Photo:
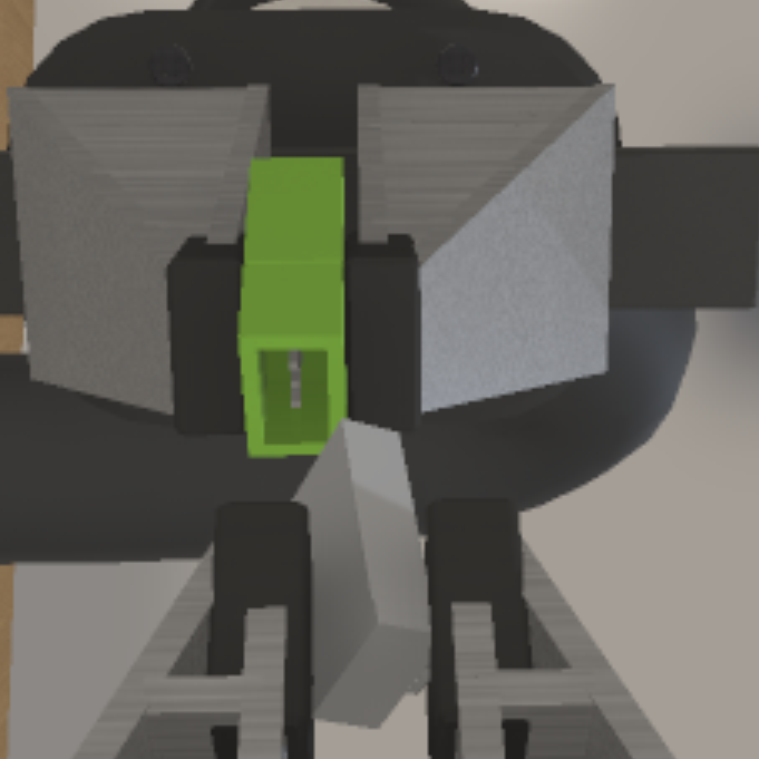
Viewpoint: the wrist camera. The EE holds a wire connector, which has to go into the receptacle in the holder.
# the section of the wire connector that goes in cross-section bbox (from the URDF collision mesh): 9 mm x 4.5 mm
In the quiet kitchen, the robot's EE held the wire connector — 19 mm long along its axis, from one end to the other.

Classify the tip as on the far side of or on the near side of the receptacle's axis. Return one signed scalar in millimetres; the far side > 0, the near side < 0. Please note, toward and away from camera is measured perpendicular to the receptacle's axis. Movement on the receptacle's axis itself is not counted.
-2
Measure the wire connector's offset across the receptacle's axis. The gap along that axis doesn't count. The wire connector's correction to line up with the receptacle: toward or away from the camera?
Away
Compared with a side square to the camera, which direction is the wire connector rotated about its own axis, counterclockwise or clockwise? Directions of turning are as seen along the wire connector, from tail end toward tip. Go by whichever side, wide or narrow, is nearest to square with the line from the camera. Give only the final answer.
clockwise
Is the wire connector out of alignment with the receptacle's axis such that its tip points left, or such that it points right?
left
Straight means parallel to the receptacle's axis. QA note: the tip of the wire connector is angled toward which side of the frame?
Left
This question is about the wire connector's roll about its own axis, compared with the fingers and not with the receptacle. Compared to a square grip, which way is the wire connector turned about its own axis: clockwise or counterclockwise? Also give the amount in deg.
clockwise, 26°
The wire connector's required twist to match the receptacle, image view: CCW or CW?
CCW
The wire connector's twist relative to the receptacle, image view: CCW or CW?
CW
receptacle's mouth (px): (294, 398)
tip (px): (343, 464)
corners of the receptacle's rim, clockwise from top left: (256, 349), (326, 349), (330, 443), (263, 444)
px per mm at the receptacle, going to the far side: 9.7
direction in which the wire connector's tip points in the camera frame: [-0.15, -0.74, 0.66]
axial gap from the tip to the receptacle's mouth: 9 mm
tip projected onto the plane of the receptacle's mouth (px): (343, 382)
